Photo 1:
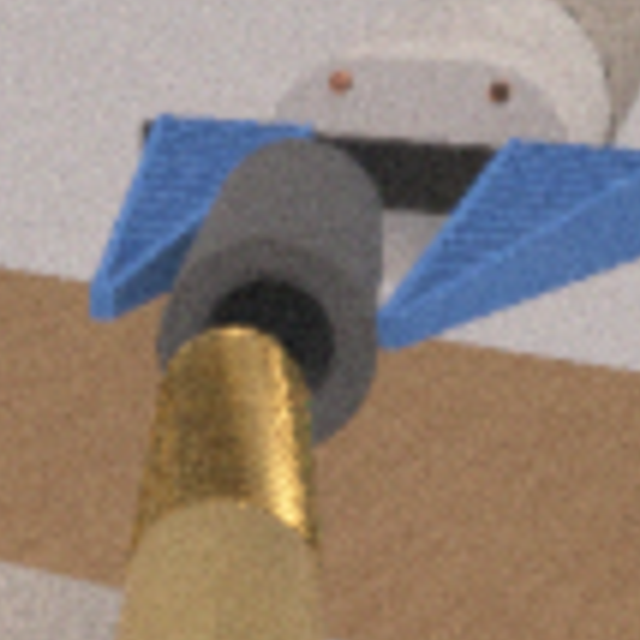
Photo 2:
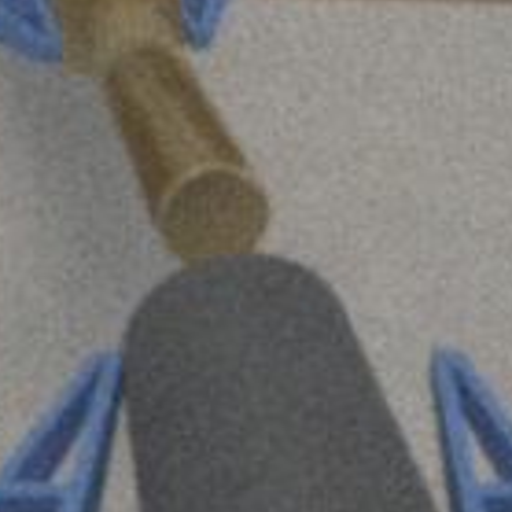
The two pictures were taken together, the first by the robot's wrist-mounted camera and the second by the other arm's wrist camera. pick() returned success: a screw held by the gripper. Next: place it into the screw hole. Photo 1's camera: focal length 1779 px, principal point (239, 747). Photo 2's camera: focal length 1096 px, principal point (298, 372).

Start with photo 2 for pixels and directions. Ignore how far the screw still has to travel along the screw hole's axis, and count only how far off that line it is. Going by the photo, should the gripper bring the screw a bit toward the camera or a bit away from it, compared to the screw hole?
A bit away from the camera, 2.3 mm.
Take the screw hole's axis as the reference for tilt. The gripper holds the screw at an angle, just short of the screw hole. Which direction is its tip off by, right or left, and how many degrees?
Right, 4 degrees
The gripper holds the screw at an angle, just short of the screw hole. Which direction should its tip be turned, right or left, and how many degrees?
Left, 4 degrees
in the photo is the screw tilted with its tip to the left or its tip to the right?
right
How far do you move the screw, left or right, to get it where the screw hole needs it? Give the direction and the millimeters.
2.9 mm left
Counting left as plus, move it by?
2.9 mm
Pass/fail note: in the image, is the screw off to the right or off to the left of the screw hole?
Off to the right
